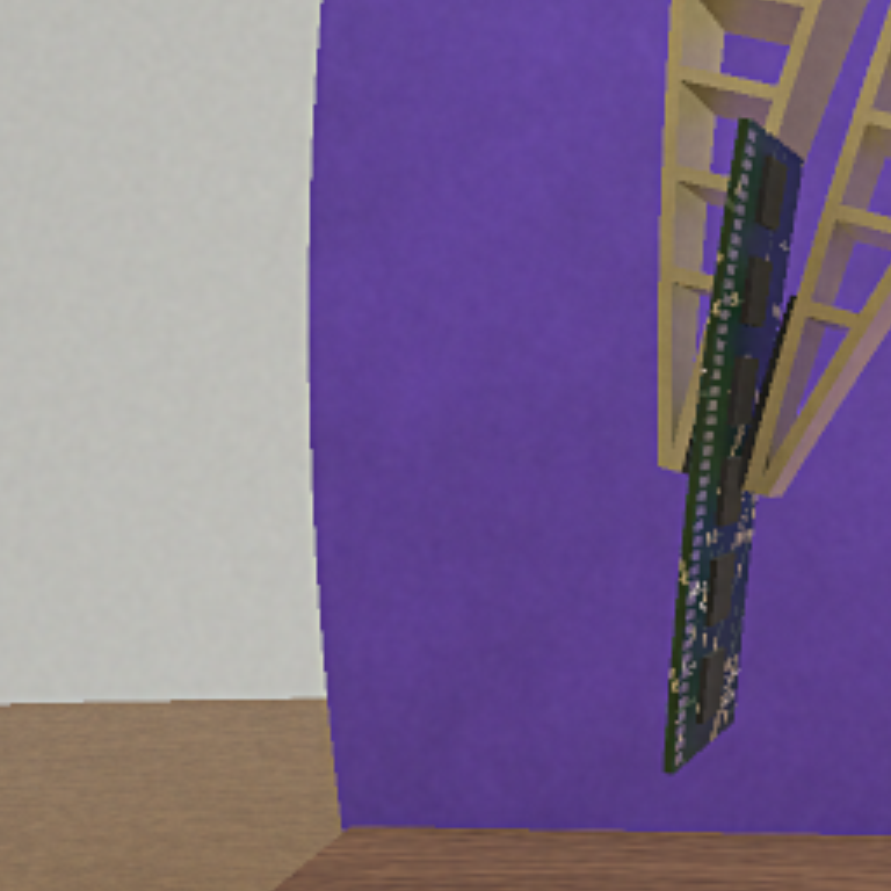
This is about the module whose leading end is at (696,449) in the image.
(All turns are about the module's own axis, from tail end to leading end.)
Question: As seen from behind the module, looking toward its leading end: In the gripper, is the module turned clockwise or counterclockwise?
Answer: clockwise
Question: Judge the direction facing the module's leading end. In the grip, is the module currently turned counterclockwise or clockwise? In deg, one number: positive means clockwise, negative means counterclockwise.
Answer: -8.8
